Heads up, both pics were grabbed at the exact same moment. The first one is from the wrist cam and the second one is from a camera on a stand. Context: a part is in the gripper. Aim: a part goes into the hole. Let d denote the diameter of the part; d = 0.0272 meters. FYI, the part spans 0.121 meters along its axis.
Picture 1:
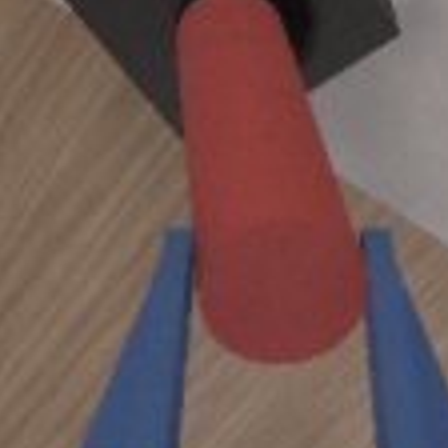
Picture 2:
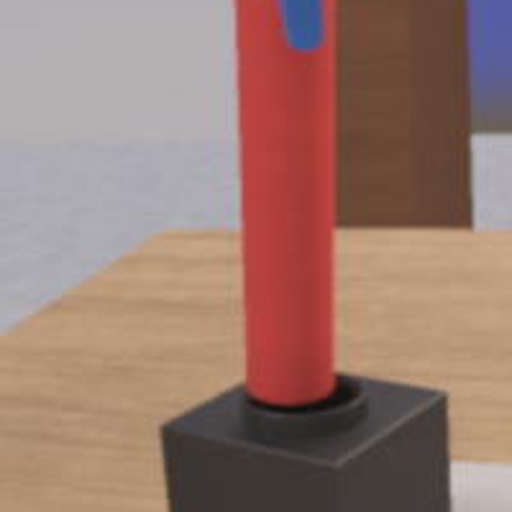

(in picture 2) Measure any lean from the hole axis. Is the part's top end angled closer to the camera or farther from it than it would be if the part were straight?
It's angled closer to the camera.
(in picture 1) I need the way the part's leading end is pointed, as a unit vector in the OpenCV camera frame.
[-0.11, -0.52, 0.85]
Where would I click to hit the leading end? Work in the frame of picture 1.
[230, 38]
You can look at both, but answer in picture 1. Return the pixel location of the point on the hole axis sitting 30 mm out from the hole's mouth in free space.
[244, 71]
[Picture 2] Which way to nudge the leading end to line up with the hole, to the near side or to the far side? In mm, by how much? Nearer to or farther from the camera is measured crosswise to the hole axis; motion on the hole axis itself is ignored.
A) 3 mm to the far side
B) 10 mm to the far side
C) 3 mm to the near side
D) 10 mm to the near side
C
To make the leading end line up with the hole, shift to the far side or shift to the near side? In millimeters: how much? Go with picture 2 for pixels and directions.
near side, 3 mm
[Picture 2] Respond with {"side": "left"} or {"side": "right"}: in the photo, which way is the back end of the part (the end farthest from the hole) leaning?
{"side": "right"}
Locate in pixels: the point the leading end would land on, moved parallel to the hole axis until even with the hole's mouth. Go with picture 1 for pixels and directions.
[230, 36]
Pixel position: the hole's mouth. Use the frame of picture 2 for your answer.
[303, 392]
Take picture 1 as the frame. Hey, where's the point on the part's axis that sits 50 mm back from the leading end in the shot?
[246, 116]
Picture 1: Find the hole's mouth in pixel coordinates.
[247, 26]
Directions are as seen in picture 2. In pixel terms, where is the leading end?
[290, 384]
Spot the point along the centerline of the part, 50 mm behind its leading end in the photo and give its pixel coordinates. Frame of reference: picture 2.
[287, 230]
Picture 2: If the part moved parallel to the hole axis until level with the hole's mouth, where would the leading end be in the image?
[290, 389]
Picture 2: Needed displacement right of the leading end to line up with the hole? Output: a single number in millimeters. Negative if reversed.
4
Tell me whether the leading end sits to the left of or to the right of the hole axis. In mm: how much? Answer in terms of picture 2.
left, 4 mm
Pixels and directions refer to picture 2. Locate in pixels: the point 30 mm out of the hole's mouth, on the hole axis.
[296, 298]
